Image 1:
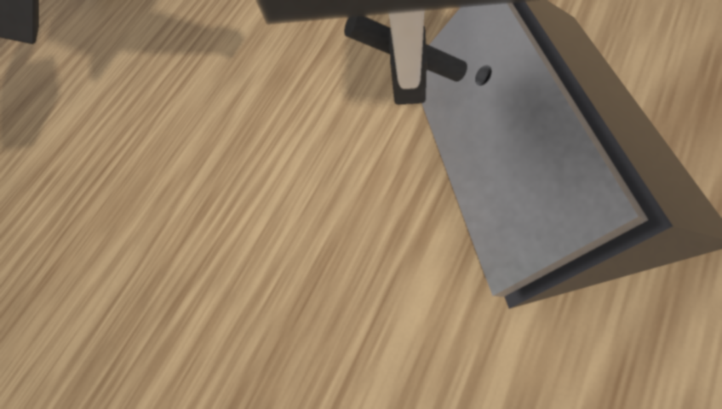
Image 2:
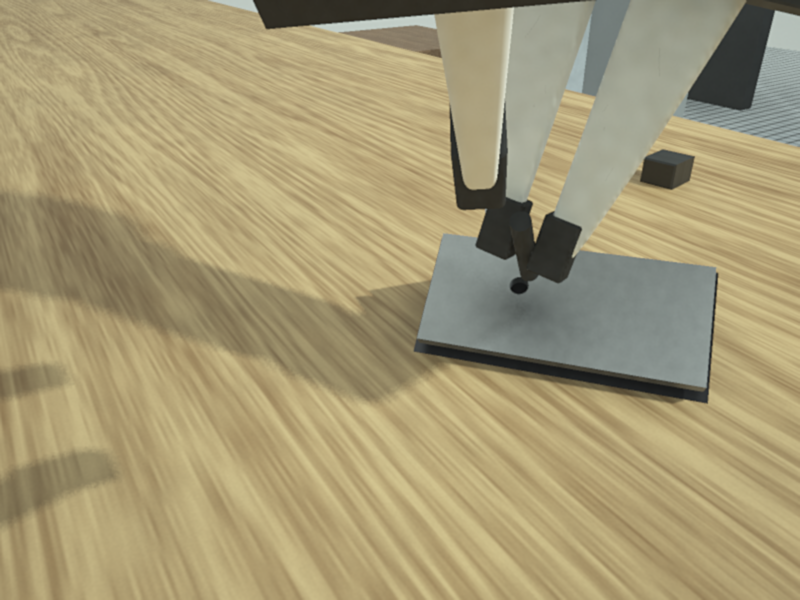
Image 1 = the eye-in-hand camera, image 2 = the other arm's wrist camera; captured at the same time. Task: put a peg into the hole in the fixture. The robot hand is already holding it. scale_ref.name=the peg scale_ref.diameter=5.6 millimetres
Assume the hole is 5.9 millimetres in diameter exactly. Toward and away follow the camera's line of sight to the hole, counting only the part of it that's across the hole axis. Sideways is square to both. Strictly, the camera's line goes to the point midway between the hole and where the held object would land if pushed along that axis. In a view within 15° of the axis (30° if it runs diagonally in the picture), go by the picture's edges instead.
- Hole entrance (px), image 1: [483, 75]
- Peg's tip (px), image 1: [459, 71]
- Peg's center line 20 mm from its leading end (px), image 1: [397, 44]
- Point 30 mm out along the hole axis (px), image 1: [400, 34]
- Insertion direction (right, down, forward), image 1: [0.82, 0.17, 0.55]
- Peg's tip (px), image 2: [529, 272]
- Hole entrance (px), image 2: [519, 285]
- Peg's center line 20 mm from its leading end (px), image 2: [524, 243]
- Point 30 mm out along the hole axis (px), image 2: [514, 239]
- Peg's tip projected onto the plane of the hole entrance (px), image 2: [530, 287]
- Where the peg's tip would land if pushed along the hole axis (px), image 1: [487, 84]
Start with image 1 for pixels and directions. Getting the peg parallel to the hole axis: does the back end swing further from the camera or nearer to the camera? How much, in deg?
3° nearer
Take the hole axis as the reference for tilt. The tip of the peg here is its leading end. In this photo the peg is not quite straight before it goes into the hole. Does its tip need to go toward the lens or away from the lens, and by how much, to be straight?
Away from the lens, 3°
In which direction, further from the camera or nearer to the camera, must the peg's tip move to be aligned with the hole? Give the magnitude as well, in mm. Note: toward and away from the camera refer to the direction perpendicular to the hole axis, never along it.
3 mm further
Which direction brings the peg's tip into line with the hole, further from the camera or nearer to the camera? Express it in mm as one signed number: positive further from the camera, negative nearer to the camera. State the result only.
3
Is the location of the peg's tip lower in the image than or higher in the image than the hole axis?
Lower
